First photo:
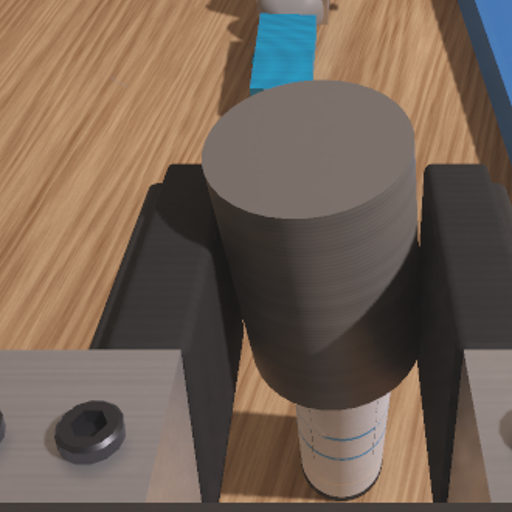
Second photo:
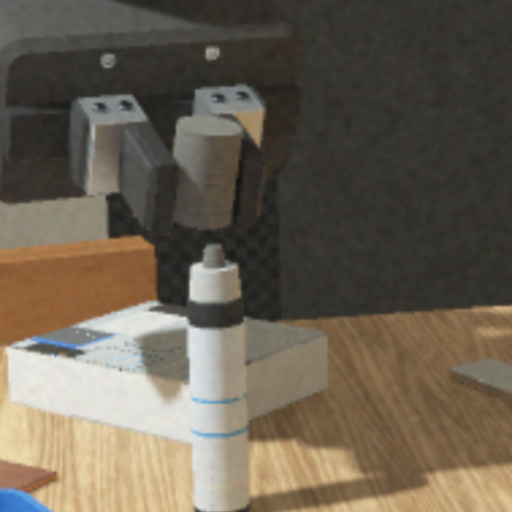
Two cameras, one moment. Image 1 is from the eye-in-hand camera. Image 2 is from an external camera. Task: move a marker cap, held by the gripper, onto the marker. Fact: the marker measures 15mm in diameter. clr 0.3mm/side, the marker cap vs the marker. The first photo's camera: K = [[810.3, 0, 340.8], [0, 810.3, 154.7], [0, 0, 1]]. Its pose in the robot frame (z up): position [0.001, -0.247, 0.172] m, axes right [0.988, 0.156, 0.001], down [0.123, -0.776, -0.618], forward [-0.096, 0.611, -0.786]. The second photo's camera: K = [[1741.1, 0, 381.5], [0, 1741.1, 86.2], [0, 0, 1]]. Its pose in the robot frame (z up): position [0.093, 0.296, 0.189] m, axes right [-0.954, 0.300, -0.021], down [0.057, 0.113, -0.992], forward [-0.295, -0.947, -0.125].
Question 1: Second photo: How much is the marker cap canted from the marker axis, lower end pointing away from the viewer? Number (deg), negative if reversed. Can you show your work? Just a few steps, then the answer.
If it were straight, the marker cap would be seen about 79° from end-on
It's seen about 70° from end-on
Its tail end leans 79 - 70 = 9° toward the viewer, so its lower end points away from the viewer
So: 9
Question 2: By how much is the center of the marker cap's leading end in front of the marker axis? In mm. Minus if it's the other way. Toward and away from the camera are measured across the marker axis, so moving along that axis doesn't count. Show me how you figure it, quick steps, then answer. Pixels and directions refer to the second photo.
The second photo: lower end at (198, 217), marker at (213, 246)
The first photo: lower end at (336, 336), marker at (342, 260)
Let g be the gap along the axis, d the offset away from the second photo's camera, and s the offset to the right in the second photo
s ≈ -4.1 mm
In the second photo it looks 8.8 mm out along the axis: 0.98 g + 0.21 d = 8.8
In the first photo it looks -8.5 mm out along the axis: 0.51 g - 0.81 d + 0.29 s = -8.5
Solving: g = 6.2 mm, d = 12.9 mm
So: -12.9
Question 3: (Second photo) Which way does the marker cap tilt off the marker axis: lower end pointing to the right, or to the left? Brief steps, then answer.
Lower end at (198, 217)
20 mm back along its center line: (206, 153)
If it were straight, that would be at (196, 151)
The difference has a component of 10.2 px to the right
At about 3.4 px/mm, that's 10.2 / 3.4 = 3.0 mm
Its tail end leans asin(3.0 / 20) = 9° that way, so its lower end points to the left
So: left
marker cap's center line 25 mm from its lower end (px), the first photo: (312, 173)
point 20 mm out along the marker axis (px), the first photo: (342, 167)
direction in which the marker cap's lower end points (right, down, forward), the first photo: [0.09, 0.75, 0.65]
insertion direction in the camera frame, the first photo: [0.00, 0.62, 0.79]
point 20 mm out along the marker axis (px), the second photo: (211, 178)
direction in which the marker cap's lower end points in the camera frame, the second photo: [-0.14, 0.96, 0.25]
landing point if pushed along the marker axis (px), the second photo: (199, 237)
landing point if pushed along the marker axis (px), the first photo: (336, 359)
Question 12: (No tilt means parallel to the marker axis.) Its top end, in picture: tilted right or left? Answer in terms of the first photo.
left
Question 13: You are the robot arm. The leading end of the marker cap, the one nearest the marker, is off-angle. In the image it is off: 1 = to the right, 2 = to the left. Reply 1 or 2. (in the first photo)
1
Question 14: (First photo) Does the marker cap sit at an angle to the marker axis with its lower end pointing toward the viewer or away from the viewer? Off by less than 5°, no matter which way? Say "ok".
toward
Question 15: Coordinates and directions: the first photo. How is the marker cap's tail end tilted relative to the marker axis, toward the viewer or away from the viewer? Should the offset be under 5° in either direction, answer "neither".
away
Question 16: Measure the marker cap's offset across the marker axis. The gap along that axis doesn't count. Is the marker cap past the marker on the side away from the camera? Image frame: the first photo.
No
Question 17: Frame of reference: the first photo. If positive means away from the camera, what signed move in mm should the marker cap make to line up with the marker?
+13.6 mm
